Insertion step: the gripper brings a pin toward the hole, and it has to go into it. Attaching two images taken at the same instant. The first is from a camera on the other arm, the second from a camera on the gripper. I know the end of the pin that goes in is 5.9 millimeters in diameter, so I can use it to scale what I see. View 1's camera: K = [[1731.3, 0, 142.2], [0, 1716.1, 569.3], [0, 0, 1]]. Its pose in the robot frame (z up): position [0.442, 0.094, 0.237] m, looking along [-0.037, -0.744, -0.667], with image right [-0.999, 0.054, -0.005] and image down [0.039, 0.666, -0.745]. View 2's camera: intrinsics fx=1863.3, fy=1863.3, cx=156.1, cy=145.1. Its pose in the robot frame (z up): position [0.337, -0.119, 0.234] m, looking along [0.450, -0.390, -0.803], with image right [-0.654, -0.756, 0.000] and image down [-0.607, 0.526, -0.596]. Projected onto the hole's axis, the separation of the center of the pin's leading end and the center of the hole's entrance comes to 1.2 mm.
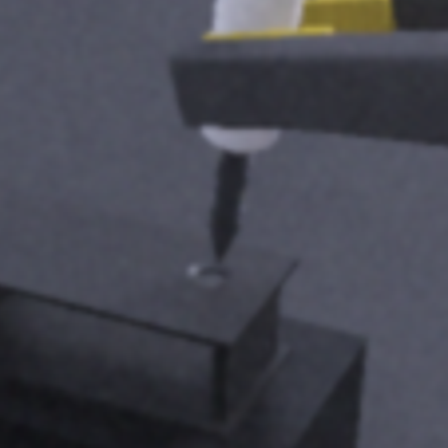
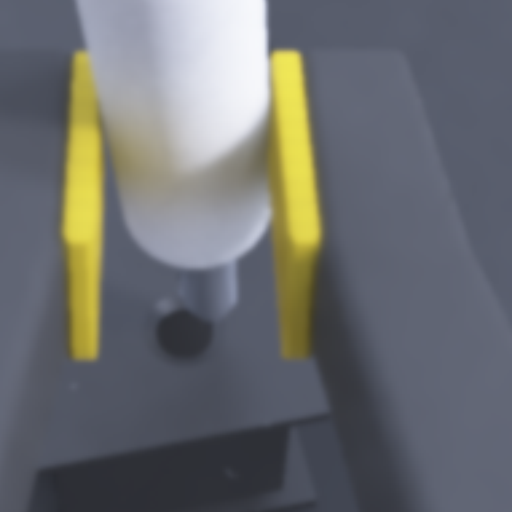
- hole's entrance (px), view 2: (184, 330)
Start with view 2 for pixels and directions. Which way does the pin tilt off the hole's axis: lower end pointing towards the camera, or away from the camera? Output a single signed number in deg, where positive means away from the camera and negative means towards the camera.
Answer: 10
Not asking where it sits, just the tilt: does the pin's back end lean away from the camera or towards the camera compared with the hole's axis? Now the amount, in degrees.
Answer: towards, 10 degrees
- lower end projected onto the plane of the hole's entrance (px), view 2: (213, 328)
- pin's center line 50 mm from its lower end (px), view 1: (253, 39)
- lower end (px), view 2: (213, 322)
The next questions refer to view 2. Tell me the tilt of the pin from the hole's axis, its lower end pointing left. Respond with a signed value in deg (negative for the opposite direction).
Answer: -4
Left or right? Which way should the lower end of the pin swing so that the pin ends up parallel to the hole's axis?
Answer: left
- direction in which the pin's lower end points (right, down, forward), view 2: [0.08, 0.45, 0.89]
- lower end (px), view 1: (218, 262)
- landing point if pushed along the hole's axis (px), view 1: (218, 267)
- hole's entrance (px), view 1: (209, 274)
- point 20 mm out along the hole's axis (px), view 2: (186, 227)
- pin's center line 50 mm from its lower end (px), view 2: (185, 107)
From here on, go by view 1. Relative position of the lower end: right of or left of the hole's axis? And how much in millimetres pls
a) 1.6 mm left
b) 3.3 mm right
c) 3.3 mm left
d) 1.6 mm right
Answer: d
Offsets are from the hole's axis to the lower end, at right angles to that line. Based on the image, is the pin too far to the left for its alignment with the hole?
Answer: No
